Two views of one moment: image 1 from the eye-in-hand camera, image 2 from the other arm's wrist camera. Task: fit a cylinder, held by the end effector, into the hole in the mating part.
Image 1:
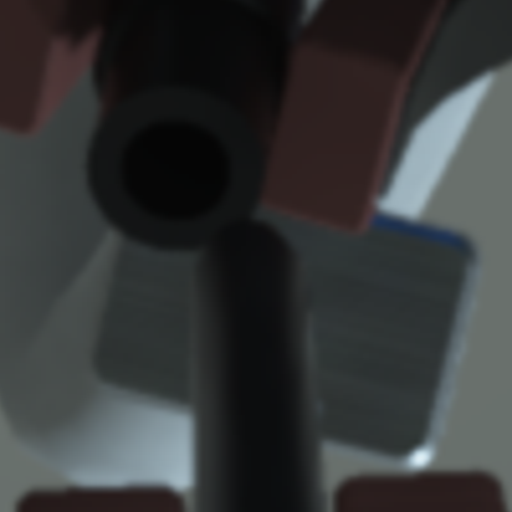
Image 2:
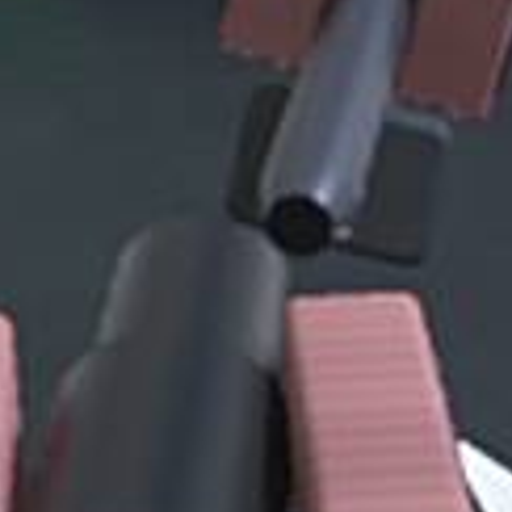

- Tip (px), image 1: (248, 253)
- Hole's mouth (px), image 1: (175, 170)
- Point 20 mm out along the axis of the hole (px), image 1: (150, 295)
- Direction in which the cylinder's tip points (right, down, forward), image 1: [-0.02, -0.38, 0.92]
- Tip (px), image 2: (299, 225)
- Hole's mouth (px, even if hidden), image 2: (203, 295)
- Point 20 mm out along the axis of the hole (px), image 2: (230, 168)
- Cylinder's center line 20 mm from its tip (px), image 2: (334, 117)
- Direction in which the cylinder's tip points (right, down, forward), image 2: [-0.20, 0.36, -0.91]
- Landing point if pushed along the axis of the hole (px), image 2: (287, 304)
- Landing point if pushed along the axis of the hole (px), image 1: (258, 182)
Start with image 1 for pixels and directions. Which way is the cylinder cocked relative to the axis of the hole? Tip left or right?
Left
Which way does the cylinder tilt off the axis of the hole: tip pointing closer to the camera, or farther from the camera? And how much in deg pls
1° farther
